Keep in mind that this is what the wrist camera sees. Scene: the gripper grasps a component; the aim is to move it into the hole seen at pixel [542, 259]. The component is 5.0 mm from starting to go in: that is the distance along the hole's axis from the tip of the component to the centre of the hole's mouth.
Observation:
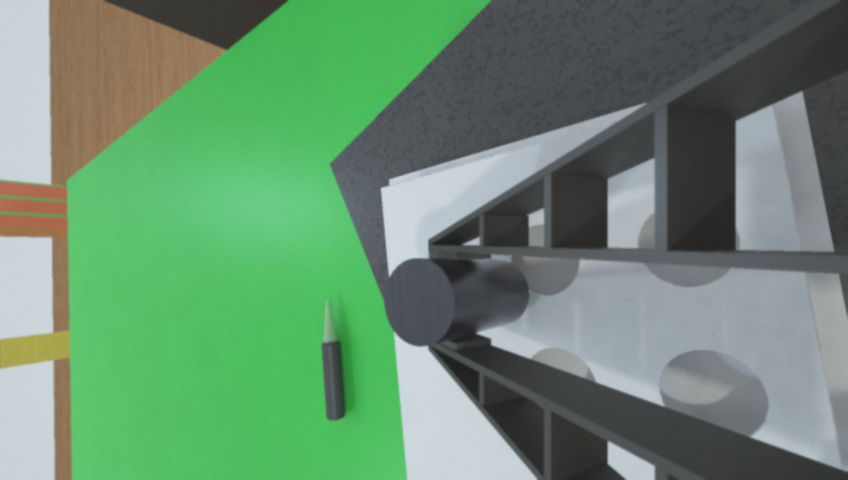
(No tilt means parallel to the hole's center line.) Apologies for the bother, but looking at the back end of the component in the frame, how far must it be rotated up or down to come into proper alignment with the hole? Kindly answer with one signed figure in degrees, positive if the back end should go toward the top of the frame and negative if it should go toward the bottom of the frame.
-1.6°

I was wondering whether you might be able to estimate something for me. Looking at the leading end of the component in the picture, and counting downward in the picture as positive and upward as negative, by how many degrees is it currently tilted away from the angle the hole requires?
+1.6°

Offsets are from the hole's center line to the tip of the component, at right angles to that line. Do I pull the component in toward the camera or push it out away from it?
Pull it in toward the camera, 14.7 mm.

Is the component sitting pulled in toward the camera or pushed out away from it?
Pushed out away from the camera, 14.7 mm.

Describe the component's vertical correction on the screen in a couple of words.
Move it up

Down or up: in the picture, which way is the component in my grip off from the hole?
down
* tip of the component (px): (498, 292)
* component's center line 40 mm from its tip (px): (427, 300)
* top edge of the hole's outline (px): (537, 224)
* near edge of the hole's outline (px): (578, 254)
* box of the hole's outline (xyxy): [509, 224, 579, 295]
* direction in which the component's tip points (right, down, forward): [0.59, 0.05, 0.80]
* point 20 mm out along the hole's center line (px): (517, 261)
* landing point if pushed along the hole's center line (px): (504, 291)
